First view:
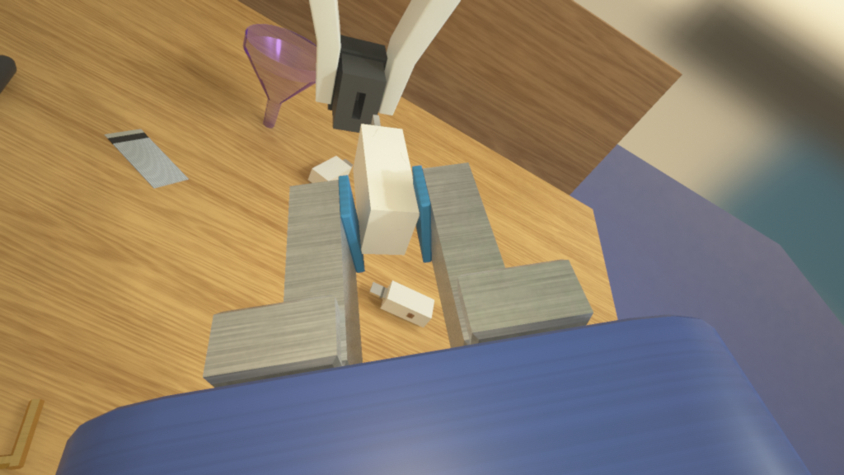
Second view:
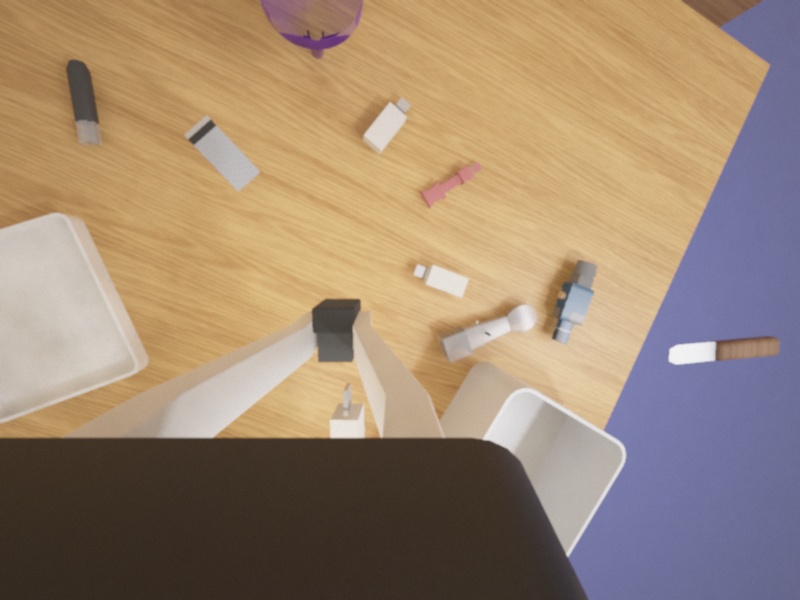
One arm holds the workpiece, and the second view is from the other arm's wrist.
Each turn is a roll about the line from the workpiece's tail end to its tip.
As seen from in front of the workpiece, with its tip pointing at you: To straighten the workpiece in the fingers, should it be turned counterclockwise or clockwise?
clockwise
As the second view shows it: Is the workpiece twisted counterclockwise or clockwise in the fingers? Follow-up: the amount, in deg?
16.9 degrees counterclockwise
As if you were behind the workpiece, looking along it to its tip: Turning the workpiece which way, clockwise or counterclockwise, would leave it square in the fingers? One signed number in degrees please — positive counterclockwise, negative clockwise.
16.9
